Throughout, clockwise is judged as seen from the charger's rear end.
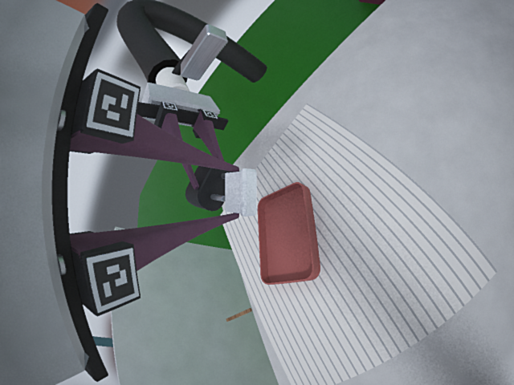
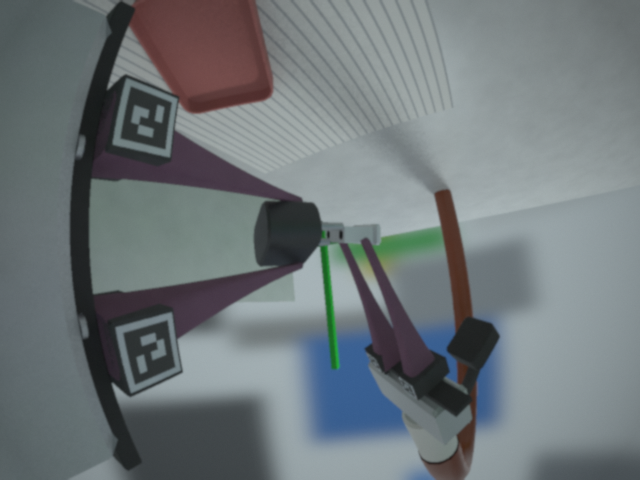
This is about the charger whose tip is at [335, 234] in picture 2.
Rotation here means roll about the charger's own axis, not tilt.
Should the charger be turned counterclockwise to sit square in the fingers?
No
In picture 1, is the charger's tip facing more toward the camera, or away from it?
Toward
